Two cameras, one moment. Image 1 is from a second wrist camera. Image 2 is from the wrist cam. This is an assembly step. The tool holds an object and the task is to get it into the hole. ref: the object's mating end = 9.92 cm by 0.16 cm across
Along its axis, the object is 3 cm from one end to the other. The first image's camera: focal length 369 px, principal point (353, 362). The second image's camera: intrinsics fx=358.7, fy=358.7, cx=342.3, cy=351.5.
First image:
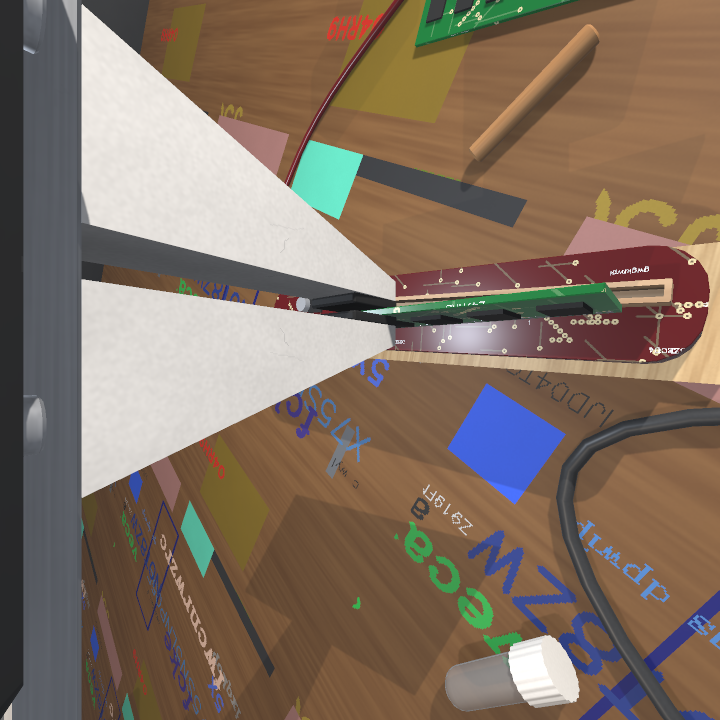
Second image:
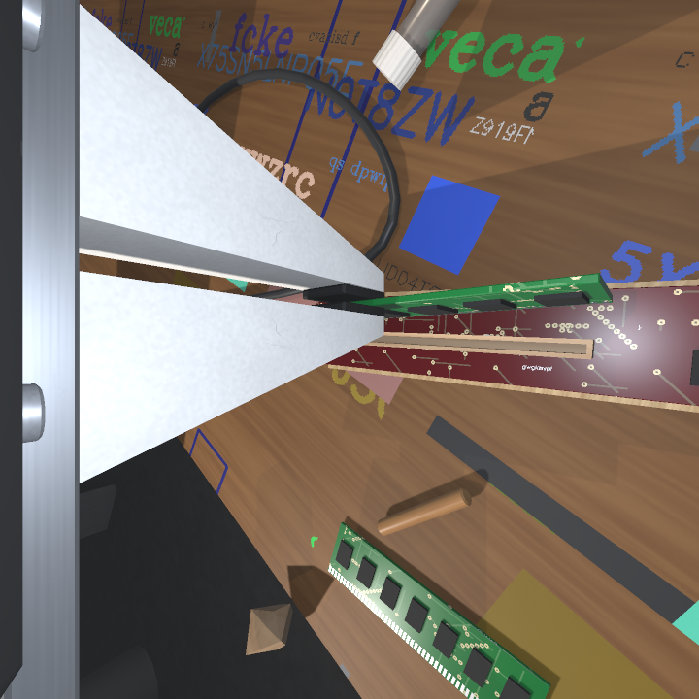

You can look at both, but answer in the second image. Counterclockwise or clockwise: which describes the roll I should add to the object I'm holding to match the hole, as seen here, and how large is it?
Clockwise, 4°.
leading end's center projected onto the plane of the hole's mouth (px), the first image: (440, 327)
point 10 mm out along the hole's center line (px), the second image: (399, 340)
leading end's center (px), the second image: (413, 314)
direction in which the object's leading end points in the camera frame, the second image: [0.64, 0.00, 0.76]
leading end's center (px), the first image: (421, 324)
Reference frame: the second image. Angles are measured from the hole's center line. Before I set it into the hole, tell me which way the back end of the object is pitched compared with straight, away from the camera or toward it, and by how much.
Away from the camera by 2°
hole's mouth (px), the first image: (458, 300)
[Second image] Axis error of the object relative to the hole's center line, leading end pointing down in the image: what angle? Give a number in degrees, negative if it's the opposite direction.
1
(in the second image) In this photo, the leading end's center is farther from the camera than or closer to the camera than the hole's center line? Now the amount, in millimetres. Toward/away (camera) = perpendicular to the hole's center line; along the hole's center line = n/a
5 mm closer
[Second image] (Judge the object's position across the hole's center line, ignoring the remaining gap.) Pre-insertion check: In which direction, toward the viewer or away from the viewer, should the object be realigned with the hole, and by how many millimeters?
Away from the viewer, 5 mm
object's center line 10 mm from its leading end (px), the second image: (396, 311)
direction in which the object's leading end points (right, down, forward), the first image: [0.64, 0.00, 0.76]
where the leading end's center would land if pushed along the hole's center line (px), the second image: (429, 316)
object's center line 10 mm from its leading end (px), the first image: (403, 321)
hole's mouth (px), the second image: (413, 340)
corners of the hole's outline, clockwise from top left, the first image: (347, 303), (655, 284), (654, 296), (347, 309)
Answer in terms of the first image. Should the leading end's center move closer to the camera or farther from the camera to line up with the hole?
closer
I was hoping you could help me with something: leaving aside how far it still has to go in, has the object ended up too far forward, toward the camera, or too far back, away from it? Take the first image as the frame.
back
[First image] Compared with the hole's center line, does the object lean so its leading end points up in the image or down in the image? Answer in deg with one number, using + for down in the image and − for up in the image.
0
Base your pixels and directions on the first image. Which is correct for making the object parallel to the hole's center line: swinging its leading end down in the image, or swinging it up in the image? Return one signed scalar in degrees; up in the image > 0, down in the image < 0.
0
